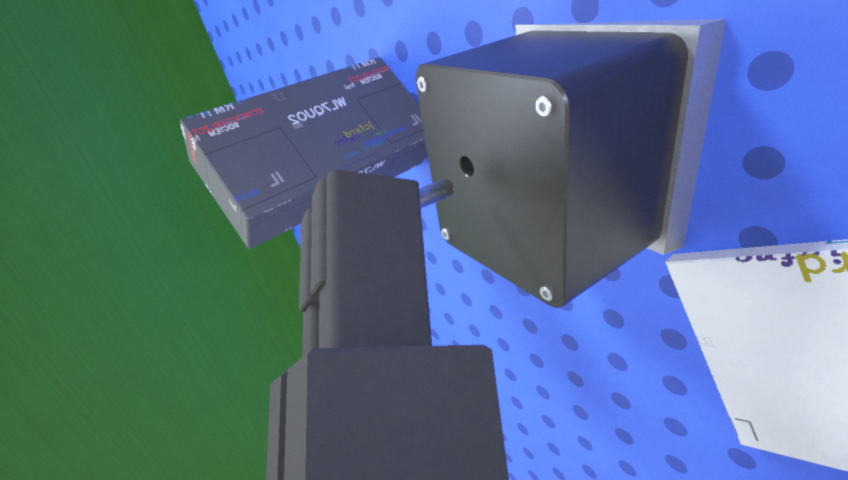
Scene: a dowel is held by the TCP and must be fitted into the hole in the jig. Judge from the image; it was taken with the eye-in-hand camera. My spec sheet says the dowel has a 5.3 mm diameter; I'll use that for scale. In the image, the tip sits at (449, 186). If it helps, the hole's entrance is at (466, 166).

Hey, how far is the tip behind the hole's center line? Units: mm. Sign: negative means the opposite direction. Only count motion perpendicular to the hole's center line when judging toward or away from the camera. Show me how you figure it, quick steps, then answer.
Tip at (449, 186), hole at (466, 166)
Gap along the axis ≈ 9.0 mm
Pushed straight in, it lands at (474, 175)
Its miss has a component of 3.4 px toward the viewer
Scale that way ≈ 1.93 px/mm
Offset = 3.4 / 1.93 = 1.8 mm
=> -1.8
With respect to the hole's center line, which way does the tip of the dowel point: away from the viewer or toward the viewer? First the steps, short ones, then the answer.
If it were straight, the dowel would be seen about 60° from end-on
It's seen about 53° from end-on
Its rear end leans 60 - 53 = 7° toward the viewer, so its tip points away from the viewer
=> Away
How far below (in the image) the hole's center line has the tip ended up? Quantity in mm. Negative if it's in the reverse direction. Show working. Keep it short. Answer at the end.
Tip at (449, 186), hole at (466, 166)
Gap along the axis ≈ 9.0 mm
Pushed straight in, it lands at (474, 175)
Its miss has a component of 11.1 px toward the bottom of the picture
Scale that way ≈ 3.45 px/mm
Offset = 11.1 / 3.45 = 3.2 mm
=> 3.2
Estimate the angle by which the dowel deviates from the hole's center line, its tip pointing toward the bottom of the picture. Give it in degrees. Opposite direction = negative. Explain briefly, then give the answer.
Tip at (449, 186)
10 mm back along its center line: (422, 197)
If it were straight, that would be at (420, 199)
The difference has a component of 1.6 px toward the top of the picture
At about 3.71 px/mm, that's 1.6 / 3.71 = 0.4 mm
Its rear end leans asin(0.4 / 10) = 2° that way, so its tip points toward the bottom of the picture
=> 2
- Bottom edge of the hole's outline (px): (470, 176)
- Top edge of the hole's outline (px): (462, 156)
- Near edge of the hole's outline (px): (472, 163)
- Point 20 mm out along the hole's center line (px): (410, 191)
